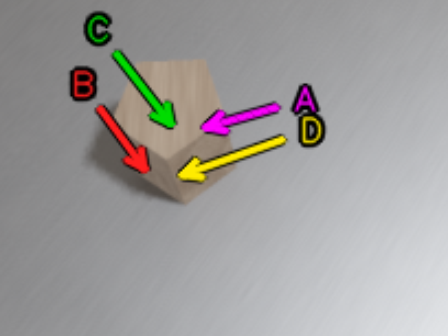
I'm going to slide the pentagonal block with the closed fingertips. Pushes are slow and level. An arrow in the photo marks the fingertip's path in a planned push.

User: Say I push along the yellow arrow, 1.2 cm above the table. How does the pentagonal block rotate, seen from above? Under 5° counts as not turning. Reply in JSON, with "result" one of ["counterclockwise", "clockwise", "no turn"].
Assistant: {"result": "clockwise"}
